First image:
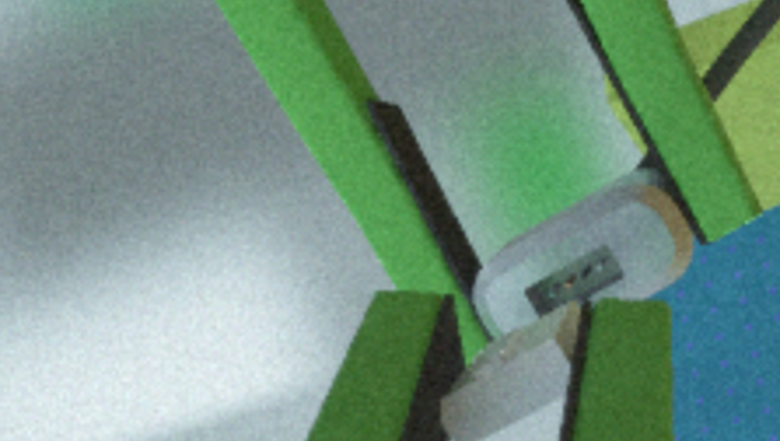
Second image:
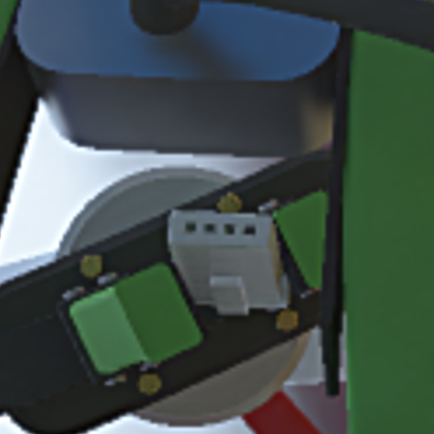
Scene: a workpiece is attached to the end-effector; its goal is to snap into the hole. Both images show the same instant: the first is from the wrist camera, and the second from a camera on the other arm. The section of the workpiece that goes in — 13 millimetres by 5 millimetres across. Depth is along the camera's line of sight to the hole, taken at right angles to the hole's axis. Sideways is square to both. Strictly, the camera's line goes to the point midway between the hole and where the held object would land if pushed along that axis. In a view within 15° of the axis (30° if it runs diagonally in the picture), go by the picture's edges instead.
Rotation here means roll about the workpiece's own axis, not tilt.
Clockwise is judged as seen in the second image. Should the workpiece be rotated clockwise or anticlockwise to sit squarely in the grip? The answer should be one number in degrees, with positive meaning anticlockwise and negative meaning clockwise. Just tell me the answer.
31

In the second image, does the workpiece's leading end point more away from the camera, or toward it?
toward

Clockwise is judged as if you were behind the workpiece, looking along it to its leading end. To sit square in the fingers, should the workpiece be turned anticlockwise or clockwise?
clockwise

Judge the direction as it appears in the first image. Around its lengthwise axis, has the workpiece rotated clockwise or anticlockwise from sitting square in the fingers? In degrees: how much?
anticlockwise, 31°
